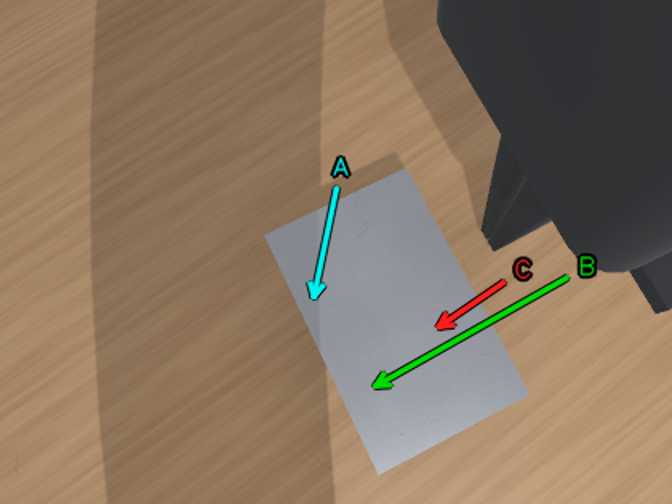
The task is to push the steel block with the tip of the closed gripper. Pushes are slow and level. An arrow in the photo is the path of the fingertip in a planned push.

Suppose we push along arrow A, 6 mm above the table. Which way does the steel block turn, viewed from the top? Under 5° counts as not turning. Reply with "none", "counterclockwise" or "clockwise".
counterclockwise
